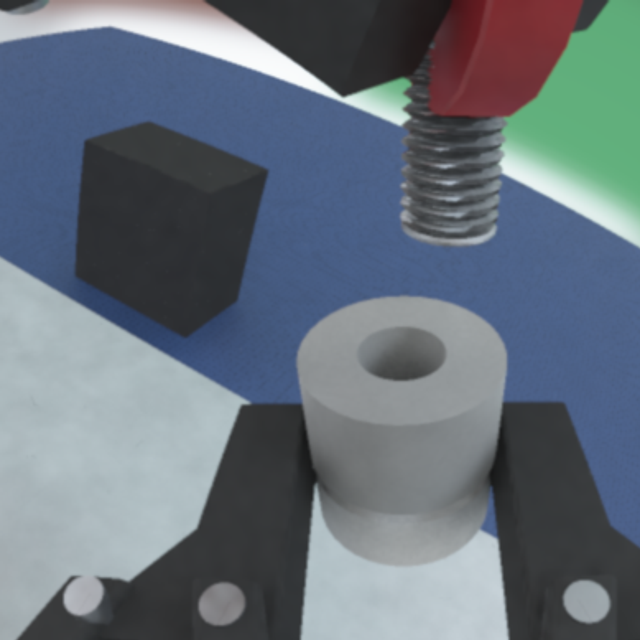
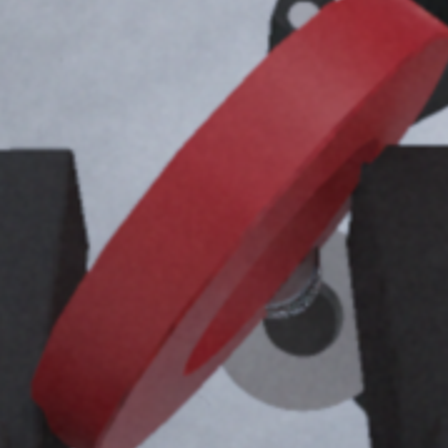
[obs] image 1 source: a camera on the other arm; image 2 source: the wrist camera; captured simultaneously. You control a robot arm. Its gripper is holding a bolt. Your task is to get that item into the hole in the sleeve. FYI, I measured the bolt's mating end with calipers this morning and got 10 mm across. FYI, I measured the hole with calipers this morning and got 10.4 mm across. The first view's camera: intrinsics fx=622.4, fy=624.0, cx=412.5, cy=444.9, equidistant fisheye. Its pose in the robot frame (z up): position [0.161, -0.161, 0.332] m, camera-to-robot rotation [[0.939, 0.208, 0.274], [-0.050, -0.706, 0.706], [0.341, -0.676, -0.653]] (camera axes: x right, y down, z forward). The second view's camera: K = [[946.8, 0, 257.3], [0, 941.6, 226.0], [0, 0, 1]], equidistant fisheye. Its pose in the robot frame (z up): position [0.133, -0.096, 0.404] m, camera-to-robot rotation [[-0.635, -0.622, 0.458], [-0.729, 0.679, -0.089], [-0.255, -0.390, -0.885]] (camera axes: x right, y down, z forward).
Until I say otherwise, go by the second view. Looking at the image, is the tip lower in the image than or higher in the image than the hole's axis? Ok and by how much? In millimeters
3.6 mm higher

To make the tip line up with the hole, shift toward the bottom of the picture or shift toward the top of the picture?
Down

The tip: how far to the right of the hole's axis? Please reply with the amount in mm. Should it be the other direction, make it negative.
-3.3

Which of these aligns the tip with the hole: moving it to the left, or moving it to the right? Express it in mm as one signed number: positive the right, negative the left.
3.3

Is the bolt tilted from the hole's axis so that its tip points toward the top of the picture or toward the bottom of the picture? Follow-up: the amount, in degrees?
0.9° up

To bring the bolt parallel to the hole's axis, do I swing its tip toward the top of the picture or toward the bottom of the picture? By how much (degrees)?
0.9° down
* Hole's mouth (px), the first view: (401, 352)
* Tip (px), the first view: (448, 228)
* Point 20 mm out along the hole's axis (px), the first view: (399, 190)
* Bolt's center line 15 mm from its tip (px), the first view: (456, 83)
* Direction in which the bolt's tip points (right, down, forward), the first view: [-0.03, 0.74, 0.67]
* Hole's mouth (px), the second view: (303, 316)
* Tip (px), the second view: (277, 275)
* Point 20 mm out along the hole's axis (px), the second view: (309, 304)
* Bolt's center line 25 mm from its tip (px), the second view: (261, 247)
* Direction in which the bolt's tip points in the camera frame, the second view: [0.08, 0.15, 0.99]
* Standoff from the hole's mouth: 15.7 mm
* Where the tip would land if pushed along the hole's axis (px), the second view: (276, 288)
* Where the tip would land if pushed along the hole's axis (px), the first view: (443, 351)

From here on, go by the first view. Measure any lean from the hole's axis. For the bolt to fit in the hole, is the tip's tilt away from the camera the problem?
No

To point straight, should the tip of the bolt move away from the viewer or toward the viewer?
away
